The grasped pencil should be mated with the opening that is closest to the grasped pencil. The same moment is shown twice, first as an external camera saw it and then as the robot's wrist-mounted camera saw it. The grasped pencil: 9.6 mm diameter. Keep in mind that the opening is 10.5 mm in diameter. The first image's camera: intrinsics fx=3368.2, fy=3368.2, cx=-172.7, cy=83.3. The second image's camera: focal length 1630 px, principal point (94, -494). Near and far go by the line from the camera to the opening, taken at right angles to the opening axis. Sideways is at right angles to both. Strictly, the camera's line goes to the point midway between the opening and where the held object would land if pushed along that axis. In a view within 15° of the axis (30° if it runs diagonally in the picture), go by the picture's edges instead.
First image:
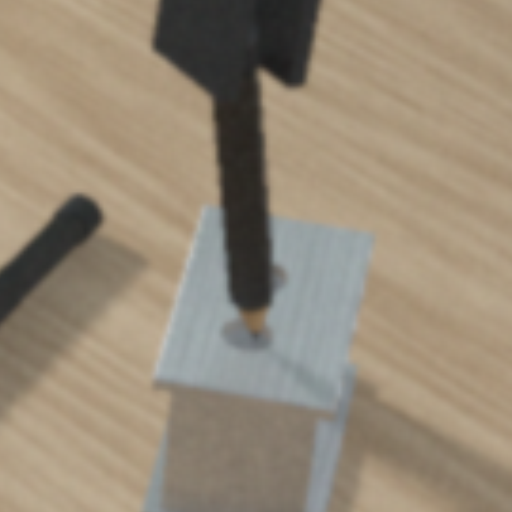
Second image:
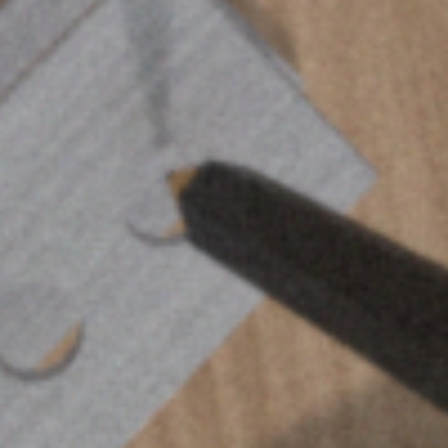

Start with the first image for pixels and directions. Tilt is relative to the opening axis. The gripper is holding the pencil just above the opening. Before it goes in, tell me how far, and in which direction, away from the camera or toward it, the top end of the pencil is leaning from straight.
13 degrees, toward the camera
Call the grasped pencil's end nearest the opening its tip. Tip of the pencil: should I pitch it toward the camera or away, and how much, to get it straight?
Toward, 13°
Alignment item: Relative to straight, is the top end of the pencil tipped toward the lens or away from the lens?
The top end is tipped 13° toward the lens.
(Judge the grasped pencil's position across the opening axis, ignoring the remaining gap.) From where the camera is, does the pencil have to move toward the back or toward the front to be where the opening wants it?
back
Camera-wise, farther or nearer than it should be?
Nearer
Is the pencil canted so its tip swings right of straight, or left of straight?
Right
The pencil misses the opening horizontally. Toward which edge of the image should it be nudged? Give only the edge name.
left
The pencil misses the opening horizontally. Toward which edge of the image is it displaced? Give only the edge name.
right
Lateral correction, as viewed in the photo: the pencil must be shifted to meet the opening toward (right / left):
Left
